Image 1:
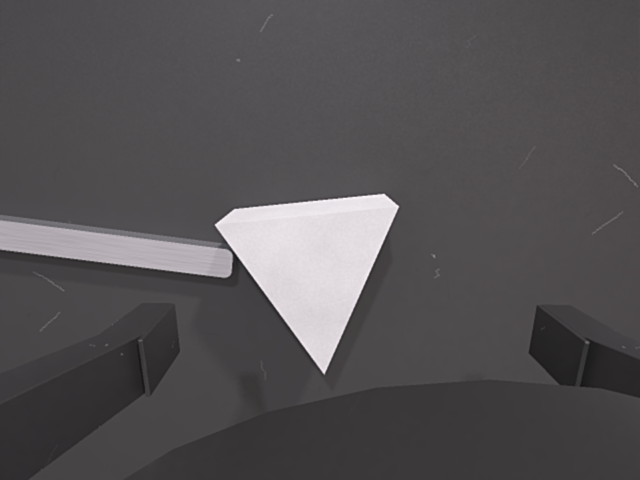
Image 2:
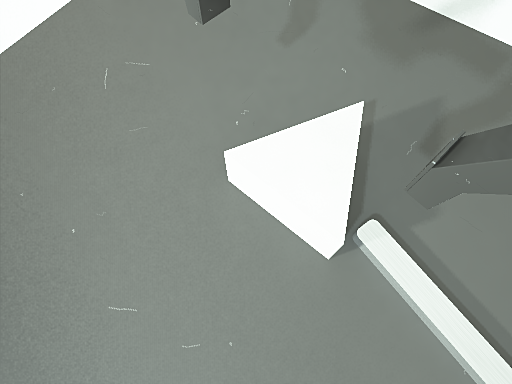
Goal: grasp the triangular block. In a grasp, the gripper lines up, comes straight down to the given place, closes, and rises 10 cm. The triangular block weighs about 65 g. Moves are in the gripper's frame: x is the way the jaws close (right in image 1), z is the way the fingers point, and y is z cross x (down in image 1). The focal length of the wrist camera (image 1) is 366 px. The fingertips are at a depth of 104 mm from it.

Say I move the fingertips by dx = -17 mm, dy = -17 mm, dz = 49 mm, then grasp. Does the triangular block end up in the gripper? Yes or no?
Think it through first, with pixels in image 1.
Open fingertips: (178, 228) and (429, 229)
Their height above the table: 20 mm
Way in: clear.
The fingers overlap it by 12 mm from their tips.
Width at the pads: 65 mm
Once gripped, the pads press on it about 10° from head-on.
Weight: about 65 g
Center of mass: (313, 259), 17 mm horizontally from the middle of where it's gripped
The pads can hold that.
Answer: Yes
